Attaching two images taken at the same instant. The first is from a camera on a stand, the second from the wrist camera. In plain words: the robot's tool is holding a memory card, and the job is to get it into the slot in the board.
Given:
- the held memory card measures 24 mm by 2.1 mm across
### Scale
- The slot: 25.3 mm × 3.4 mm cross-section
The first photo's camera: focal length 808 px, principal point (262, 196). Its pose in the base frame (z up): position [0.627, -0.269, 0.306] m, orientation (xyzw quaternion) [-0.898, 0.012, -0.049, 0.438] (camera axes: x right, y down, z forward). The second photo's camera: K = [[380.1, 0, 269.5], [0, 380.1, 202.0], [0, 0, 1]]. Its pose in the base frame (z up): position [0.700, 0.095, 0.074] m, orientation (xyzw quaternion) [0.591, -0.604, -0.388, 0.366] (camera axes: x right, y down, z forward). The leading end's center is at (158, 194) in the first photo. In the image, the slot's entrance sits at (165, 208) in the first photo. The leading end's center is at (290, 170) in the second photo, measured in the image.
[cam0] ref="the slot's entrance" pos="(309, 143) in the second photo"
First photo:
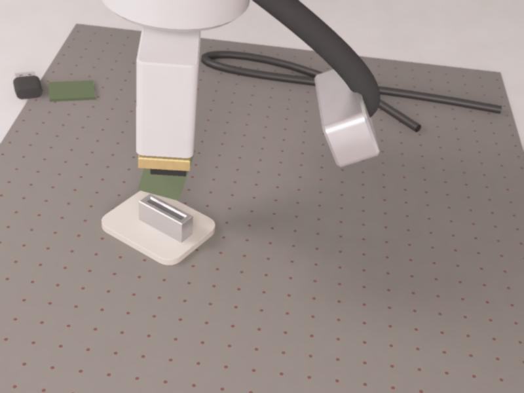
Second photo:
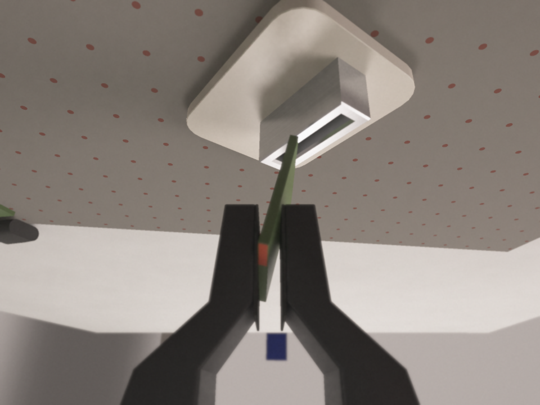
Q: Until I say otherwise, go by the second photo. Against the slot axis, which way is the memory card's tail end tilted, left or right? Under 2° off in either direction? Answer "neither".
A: Left
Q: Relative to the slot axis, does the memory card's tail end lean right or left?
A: Left
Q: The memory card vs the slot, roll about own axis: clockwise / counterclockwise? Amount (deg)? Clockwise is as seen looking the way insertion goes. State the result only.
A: 37° counterclockwise
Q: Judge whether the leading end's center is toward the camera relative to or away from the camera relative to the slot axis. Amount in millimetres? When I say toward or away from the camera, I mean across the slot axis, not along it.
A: 4 mm away
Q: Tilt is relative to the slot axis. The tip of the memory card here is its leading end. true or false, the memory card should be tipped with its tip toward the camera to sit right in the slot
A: true
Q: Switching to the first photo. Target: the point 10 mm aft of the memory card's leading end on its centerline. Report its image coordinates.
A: (163, 179)
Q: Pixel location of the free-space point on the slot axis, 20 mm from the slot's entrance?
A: (165, 179)
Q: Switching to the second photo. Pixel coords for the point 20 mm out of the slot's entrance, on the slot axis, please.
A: (312, 214)
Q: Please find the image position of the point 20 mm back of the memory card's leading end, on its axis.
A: (274, 230)
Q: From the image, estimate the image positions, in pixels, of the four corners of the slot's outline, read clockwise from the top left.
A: (274, 161), (341, 115), (351, 121), (284, 165)
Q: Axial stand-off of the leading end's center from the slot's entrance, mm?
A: 6 mm
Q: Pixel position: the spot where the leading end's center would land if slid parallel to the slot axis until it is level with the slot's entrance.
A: (290, 152)
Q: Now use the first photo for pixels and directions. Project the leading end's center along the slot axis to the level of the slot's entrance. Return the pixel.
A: (158, 202)
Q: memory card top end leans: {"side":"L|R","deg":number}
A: {"side":"R","deg":16}
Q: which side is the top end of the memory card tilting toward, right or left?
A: right
